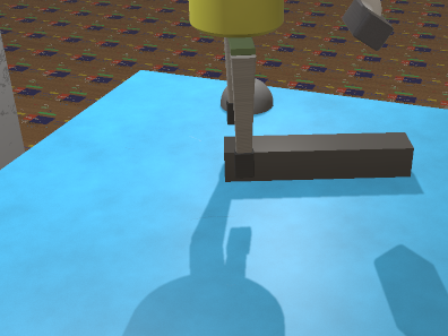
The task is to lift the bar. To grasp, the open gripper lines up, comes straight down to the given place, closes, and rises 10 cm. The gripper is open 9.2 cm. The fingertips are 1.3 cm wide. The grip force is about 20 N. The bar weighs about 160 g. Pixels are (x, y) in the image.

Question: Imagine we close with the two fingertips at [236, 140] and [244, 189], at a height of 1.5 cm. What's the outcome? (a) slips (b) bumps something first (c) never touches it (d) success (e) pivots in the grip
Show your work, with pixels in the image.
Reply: Way in: clear.
The fingers overlap it by 1.5 cm from their tips.
Width at the pads: 3.2 cm
Once gripped, the pads press on it head-on.
Weight: about 160 g
Center of mass: [316, 156], 7.3 cm horizontally from the middle of where it's gripped
The pads can hold that.
Answer: d
